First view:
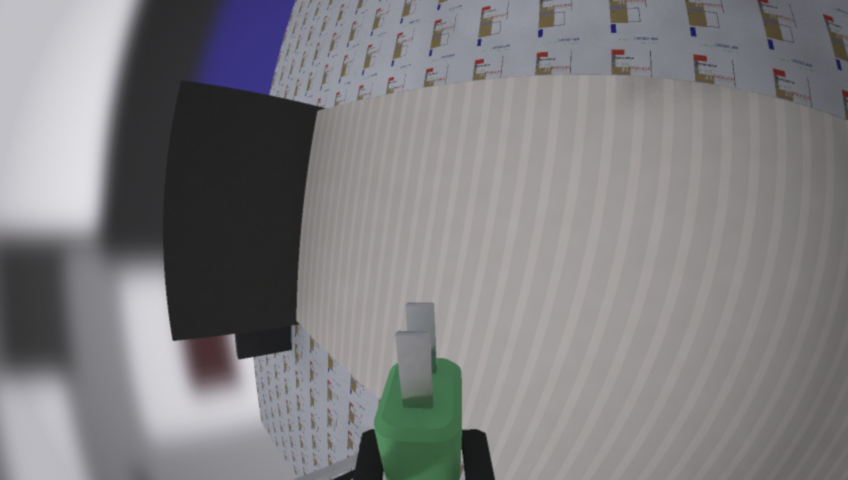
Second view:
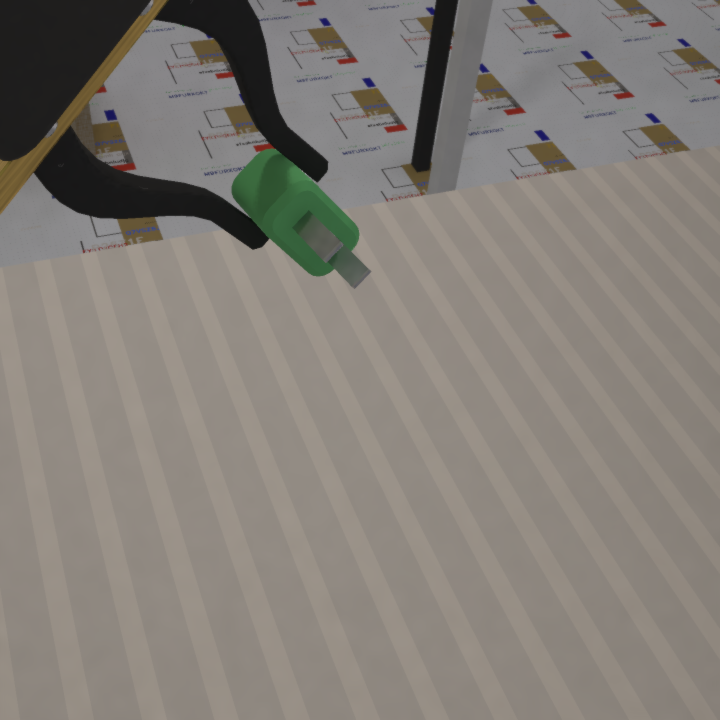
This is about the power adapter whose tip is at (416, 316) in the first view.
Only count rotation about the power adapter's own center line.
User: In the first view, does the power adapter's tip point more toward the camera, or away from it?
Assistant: Toward
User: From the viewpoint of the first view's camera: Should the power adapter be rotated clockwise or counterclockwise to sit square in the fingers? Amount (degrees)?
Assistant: Counterclockwise, 5.3 deg
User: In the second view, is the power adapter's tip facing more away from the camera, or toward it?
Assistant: Toward
